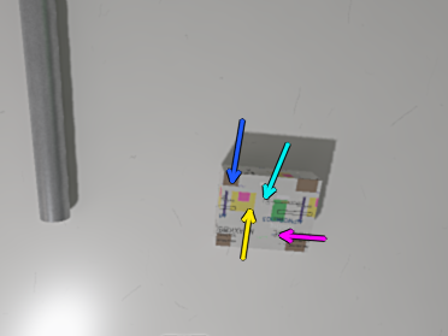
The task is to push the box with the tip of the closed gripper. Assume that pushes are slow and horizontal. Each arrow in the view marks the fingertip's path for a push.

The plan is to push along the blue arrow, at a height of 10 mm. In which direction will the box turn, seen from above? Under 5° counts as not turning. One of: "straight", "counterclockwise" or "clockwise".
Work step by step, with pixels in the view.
The push goes from (242, 120) to (232, 180).
In the view, it goes mostly down.
The center of mass is at (264, 208).
The push's line passes left of the center of mass.
Pushing down, left of the center of mass, turns it counterclockwise.
Answer: counterclockwise
